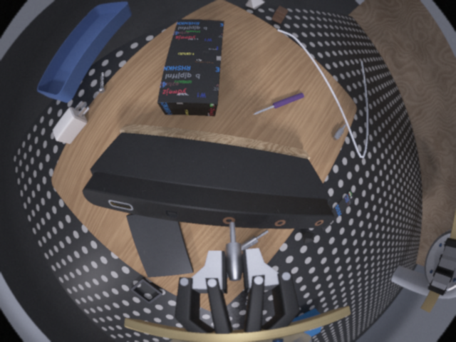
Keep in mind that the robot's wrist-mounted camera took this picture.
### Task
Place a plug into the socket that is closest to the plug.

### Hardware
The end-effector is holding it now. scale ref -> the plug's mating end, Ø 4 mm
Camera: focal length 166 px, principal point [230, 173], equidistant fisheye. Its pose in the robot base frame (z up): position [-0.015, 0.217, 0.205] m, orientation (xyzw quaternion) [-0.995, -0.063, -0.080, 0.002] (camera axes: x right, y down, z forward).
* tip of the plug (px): [232, 222]
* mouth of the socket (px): [228, 220]
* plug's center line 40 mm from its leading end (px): [235, 276]
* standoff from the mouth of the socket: 2.0 mm
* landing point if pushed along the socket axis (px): [231, 220]
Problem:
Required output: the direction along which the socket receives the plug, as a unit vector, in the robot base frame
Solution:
[0.00, 0.66, -0.75]
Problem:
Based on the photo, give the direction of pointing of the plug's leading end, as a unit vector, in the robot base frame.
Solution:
[-0.01, 0.67, -0.74]
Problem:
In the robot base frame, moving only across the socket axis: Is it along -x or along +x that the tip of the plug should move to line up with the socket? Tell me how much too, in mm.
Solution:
-x, 2.2 mm
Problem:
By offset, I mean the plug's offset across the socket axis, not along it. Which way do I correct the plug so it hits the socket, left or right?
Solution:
left
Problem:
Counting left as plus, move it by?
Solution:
2.2 mm
